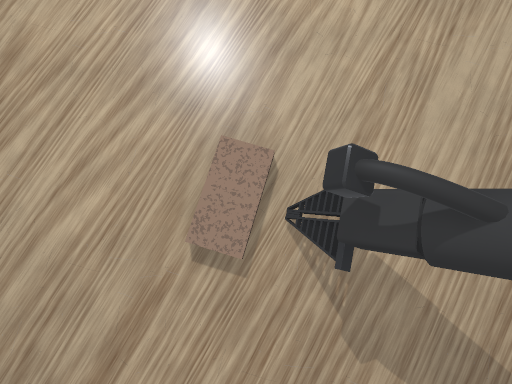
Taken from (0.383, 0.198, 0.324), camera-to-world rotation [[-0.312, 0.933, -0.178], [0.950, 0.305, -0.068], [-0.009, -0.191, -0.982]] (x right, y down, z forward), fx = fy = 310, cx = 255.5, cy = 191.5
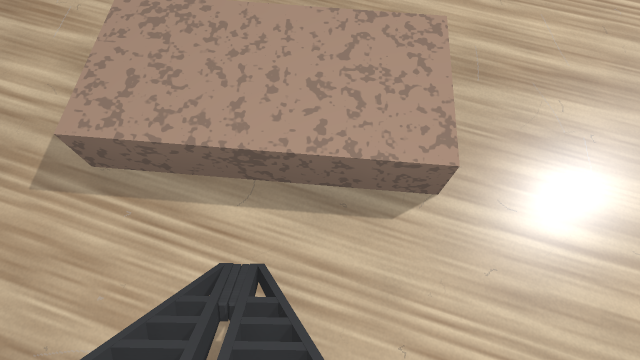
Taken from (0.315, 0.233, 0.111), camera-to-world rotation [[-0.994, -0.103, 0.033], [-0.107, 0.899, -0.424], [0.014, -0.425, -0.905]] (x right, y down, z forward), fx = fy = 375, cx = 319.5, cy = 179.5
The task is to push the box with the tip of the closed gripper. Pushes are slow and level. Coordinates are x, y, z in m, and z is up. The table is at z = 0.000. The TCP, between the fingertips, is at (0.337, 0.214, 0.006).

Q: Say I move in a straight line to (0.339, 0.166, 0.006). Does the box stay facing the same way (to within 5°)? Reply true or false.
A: true
